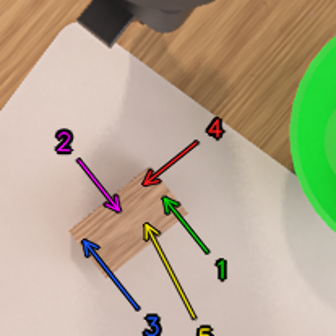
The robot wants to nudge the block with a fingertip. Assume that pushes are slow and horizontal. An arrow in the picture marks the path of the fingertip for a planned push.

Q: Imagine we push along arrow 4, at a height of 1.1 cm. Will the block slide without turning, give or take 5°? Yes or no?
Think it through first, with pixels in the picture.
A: The push goes from (196, 142) to (144, 184).
In the picture, it goes mostly left.
The center of mass is at (127, 221).
The push's line passes above the center of mass.
Pushing left, above the center of mass, turns it counterclockwise.
Answer: No
